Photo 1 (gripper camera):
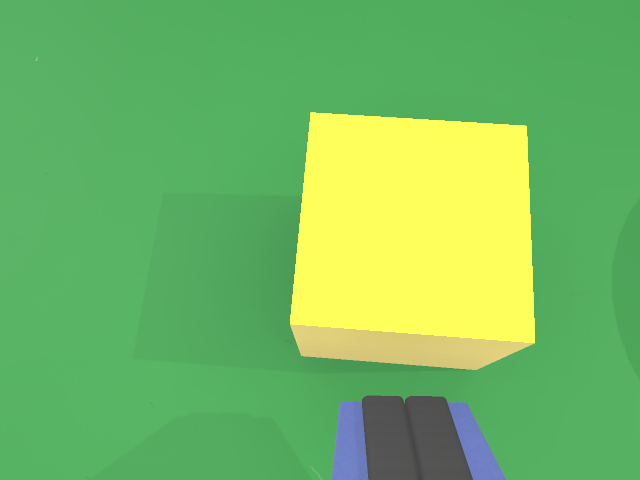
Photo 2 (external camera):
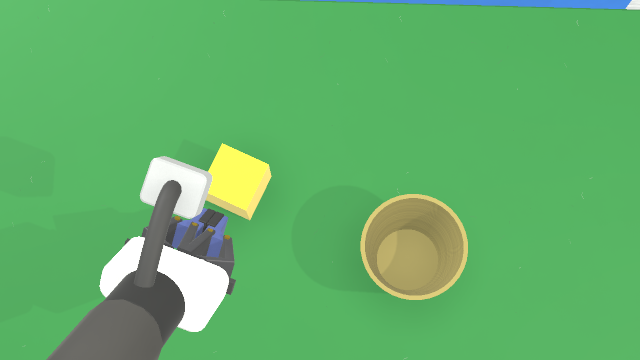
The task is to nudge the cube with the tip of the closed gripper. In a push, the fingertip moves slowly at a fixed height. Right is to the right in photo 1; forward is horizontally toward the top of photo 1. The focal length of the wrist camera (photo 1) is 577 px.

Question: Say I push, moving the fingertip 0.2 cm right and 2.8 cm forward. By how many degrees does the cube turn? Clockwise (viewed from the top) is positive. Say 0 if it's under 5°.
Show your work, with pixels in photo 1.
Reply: The push goes from [401, 454] to [407, 304].
In photo 1, it goes mostly up.
The center of mass is at [401, 253]. Projected to the push's height, it's at [408, 235].
The push's line passes through the center of mass.
Pushing up, through the center of mass, slides it with almost no turn.
Answer: 0
